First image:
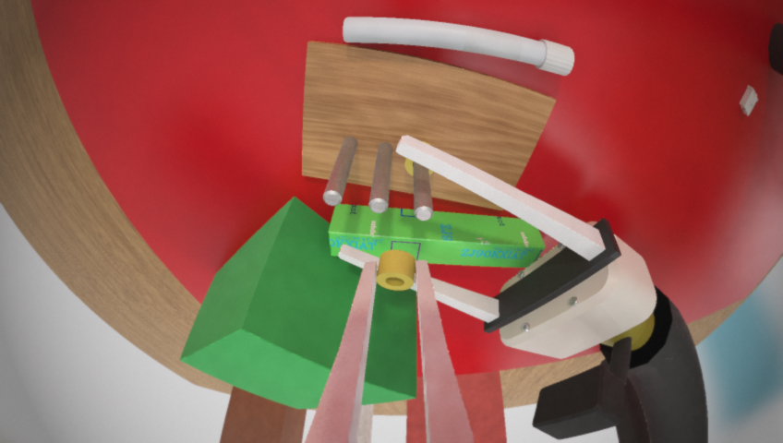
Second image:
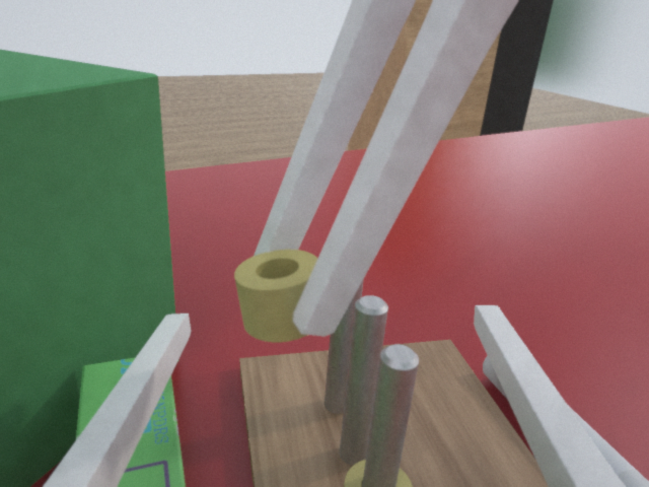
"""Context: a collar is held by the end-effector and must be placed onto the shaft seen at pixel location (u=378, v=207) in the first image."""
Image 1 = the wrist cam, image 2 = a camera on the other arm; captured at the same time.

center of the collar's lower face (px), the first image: (397, 259)
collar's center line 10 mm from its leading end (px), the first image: (395, 280)
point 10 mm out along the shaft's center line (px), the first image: (376, 225)
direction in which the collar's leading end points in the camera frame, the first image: [0.13, -0.77, 0.63]
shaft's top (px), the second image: (372, 302)
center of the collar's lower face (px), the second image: (284, 318)
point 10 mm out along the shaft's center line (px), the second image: (377, 263)
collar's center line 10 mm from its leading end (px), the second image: (277, 272)
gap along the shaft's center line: 6.0 mm
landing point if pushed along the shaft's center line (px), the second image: (284, 344)
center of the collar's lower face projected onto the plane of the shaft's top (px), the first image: (398, 249)
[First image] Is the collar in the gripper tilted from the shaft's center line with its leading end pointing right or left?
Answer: right
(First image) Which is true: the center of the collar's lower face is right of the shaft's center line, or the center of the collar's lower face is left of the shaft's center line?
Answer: right
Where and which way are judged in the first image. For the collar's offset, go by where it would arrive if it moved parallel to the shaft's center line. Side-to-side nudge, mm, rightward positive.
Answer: -9.4 mm
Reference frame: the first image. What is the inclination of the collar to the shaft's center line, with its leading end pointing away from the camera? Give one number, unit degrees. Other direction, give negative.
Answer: -8.1
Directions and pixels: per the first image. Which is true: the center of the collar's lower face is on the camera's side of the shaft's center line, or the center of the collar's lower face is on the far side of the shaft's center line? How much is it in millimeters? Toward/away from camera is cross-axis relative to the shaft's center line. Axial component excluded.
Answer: far side, 23.2 mm
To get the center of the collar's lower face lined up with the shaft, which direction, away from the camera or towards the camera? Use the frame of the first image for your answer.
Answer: towards
